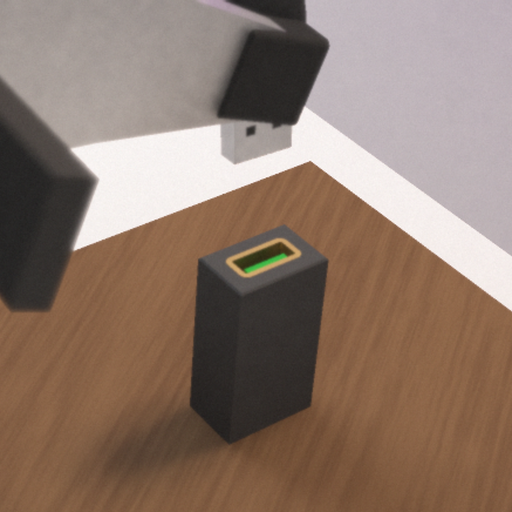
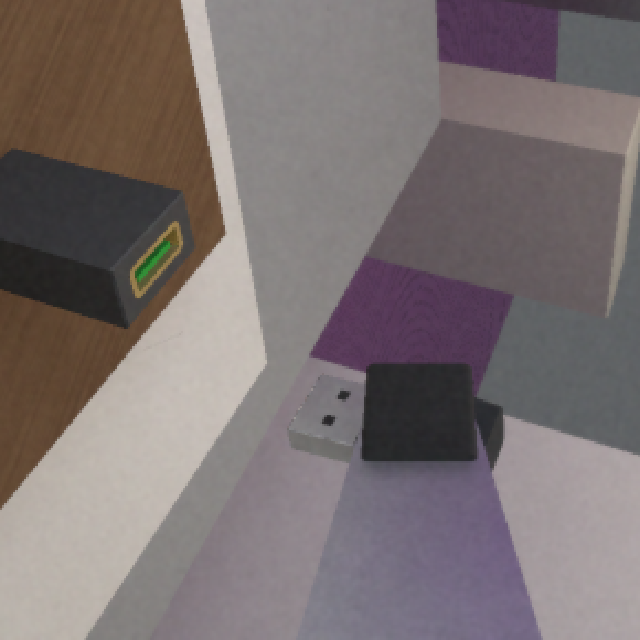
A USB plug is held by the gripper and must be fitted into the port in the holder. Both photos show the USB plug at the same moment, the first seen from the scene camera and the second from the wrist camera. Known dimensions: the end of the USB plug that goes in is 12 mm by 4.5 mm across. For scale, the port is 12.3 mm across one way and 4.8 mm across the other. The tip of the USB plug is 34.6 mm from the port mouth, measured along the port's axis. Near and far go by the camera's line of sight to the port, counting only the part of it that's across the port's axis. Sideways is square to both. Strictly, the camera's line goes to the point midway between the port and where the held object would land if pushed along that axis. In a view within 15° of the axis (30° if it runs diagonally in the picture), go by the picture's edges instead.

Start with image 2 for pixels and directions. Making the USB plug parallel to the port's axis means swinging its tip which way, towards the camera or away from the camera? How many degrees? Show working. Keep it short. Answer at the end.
If it were straight, the USB plug would be seen about 70° from end-on
It's seen about 65° from end-on
Its back end leans 70 - 65 = 5° towards the camera, so its tip points away from the camera
=> 5 deg towards

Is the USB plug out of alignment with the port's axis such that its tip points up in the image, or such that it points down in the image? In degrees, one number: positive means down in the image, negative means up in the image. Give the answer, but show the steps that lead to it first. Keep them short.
Tip at [306, 410]
30 mm back along its center line: [486, 454]
If it were straight, that would be at [486, 468]
The difference has a component of 14.2 px up in the image
At about 7.16 px/mm, that's 14.2 / 7.16 = 2.0 mm
Its back end leans asin(2.0 / 30) = 4° that way, so its tip points down in the image
=> 4

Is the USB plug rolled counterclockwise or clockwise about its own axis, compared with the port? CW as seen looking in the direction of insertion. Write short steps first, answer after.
Across its tip, its midline runs from [288, 438] to [323, 383]
Matched to the port, that would run from [288, 440] to [322, 381]
So it's rolled about 4° clockwise
=> Clockwise
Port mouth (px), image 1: [263, 257]
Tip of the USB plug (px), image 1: [256, 151]
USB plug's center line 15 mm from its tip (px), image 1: [257, 72]
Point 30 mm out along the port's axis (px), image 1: [275, 126]
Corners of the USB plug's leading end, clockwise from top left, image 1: [219, 155], [277, 137], [292, 147], [233, 165]
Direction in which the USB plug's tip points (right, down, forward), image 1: [0.03, 0.84, 0.54]
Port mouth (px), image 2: [157, 258]
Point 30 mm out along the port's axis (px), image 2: [310, 301]
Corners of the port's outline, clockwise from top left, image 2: [174, 226], [179, 246], [139, 292], [133, 272]
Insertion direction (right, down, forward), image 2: [-0.93, -0.19, 0.31]
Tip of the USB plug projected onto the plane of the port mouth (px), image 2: [125, 351]
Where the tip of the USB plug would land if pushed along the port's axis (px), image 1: [243, 307]
